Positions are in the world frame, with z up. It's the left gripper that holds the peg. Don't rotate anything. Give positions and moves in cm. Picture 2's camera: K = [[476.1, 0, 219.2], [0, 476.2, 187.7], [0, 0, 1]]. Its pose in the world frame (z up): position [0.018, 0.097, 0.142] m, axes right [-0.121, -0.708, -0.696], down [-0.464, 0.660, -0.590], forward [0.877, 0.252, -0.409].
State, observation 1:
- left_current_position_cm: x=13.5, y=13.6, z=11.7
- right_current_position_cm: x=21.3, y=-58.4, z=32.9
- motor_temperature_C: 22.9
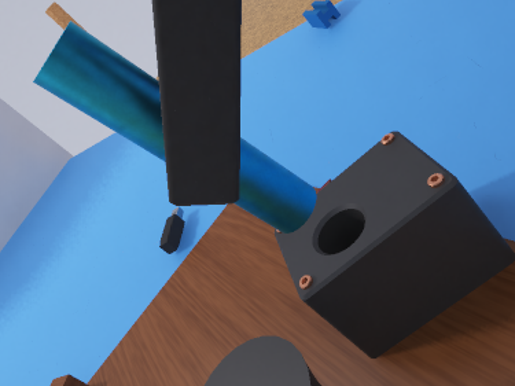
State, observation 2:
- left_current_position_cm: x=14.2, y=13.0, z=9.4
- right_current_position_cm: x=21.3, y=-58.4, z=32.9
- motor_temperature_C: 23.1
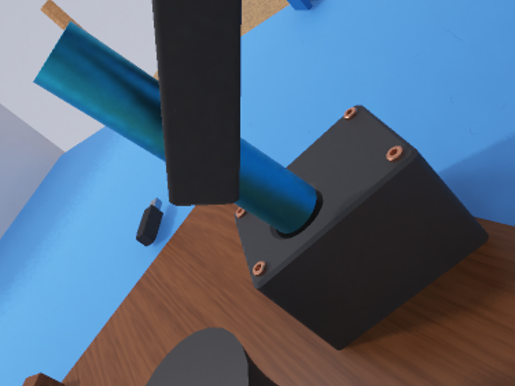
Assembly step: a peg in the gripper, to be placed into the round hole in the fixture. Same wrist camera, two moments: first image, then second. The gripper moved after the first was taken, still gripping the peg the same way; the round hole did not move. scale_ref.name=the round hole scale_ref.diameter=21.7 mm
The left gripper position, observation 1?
x=13.5, y=13.6, z=11.7
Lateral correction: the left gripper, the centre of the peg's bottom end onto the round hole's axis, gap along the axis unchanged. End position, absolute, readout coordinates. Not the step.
x=16.0, y=13.4, z=9.4
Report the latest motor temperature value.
23.1 C
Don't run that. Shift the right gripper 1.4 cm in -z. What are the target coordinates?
x=21.3, y=-58.4, z=31.5
